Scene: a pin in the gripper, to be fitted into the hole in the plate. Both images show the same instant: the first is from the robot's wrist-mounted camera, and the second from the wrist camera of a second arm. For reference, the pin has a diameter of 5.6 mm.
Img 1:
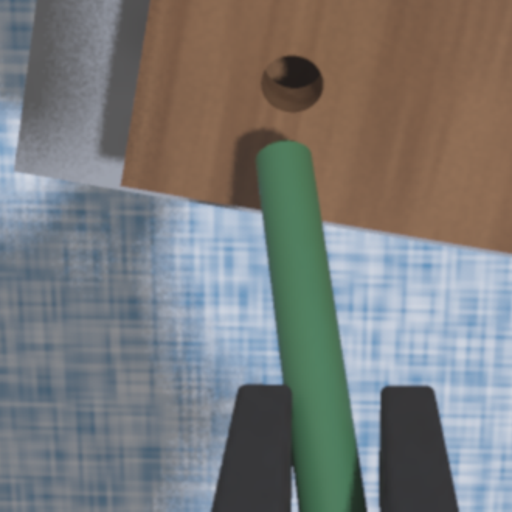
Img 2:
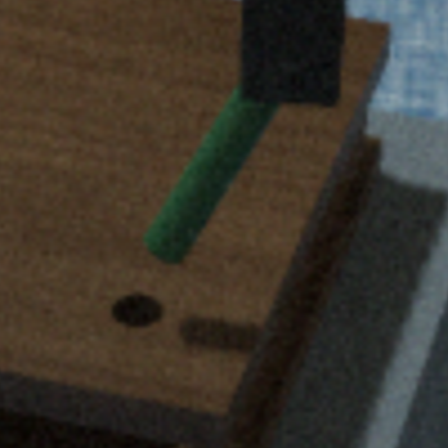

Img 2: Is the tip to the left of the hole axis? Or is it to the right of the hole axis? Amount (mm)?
2.8 mm right
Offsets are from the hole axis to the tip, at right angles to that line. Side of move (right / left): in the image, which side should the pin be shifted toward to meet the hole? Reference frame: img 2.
Left
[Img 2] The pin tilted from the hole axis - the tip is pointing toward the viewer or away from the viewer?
Toward
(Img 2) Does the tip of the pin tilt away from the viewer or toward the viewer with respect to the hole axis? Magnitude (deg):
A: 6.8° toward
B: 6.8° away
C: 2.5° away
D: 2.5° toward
A
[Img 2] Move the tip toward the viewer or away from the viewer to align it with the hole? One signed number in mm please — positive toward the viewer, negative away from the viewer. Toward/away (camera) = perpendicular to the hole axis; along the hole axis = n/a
-0.9
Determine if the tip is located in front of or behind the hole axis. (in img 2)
In front
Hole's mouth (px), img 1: (292, 84)
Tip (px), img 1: (282, 152)
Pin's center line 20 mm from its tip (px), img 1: (308, 338)
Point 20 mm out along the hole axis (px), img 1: (284, 179)
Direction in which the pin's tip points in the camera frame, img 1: [-0.14, -0.70, 0.69]
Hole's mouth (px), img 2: (137, 310)
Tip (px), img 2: (161, 252)
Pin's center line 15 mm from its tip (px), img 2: (222, 155)
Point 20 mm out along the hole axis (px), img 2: (139, 176)
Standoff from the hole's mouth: 9.5 mm
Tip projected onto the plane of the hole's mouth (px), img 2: (160, 315)
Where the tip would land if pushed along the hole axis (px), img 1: (286, 108)
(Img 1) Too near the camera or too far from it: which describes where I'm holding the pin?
Too far from it.
